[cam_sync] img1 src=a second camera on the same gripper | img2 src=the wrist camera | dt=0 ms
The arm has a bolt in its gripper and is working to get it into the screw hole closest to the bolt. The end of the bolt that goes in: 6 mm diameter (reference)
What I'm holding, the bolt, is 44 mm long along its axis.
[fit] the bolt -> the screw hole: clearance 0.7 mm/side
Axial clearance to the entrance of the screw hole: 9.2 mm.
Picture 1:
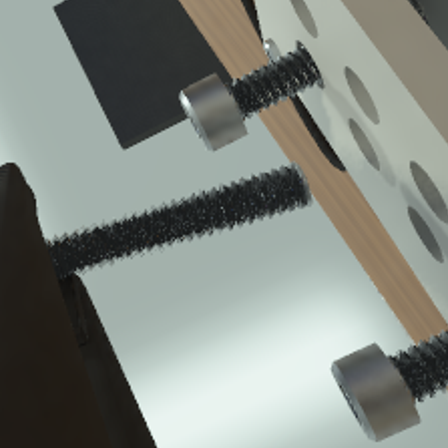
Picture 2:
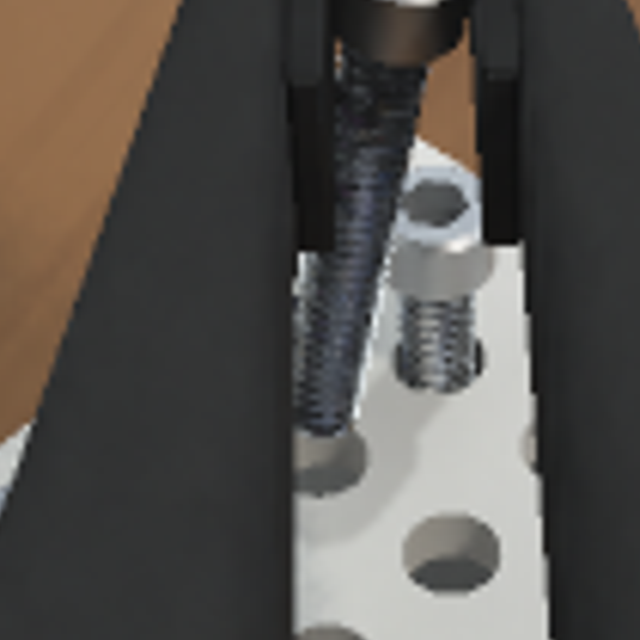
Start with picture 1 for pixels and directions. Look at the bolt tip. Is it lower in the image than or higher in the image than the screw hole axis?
Lower

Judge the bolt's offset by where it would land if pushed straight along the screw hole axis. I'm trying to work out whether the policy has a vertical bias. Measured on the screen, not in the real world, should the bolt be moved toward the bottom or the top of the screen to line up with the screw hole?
Top

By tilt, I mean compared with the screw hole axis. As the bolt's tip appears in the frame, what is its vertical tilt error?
Tip tilted down

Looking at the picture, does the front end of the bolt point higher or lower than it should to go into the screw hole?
lower

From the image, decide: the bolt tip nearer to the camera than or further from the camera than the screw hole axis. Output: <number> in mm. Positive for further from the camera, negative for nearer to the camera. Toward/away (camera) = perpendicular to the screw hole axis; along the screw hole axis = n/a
-2.9

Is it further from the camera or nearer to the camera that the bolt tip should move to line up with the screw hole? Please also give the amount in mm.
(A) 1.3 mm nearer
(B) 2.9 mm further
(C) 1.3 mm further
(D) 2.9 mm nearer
B

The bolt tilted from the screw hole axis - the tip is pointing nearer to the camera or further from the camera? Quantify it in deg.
Further, 4°
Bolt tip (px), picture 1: [303, 183]
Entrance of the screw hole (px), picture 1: [363, 144]
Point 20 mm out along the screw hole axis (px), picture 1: [218, 214]
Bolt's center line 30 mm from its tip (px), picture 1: [70, 254]
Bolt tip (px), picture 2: [317, 410]
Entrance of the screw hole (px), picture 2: [320, 458]
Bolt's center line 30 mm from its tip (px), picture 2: [375, 109]
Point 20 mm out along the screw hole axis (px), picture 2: [307, 275]
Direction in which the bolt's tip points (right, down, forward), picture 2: [-0.14, 0.73, 0.66]
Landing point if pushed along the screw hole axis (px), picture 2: [323, 491]
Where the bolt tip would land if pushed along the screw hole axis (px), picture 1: [372, 150]
